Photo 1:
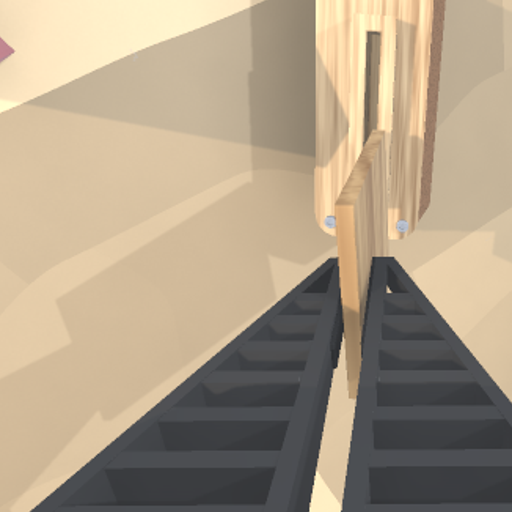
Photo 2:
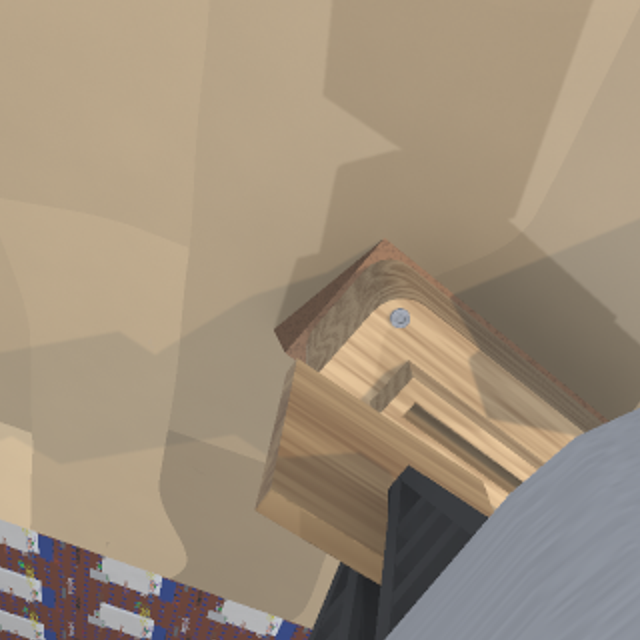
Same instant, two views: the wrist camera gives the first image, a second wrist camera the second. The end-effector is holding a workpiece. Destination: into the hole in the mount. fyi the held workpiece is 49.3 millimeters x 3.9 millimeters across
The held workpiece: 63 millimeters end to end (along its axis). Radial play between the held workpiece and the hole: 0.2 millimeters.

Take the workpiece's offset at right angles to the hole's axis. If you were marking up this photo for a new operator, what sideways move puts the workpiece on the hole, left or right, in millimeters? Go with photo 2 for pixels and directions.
Right, 19 mm
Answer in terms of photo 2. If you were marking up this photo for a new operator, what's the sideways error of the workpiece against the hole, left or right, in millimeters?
Left, 19 mm
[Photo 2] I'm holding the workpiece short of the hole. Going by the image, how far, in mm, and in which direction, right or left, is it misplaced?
19 mm, left
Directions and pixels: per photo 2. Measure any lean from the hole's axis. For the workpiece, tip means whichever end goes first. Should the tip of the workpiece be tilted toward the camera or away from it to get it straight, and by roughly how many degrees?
Toward the camera, 7°
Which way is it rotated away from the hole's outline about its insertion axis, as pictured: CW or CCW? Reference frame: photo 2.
CCW
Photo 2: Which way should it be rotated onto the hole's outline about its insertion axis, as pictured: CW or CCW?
CW
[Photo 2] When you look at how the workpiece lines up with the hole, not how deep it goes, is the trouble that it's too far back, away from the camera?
No
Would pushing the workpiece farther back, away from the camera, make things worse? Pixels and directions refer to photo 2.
No
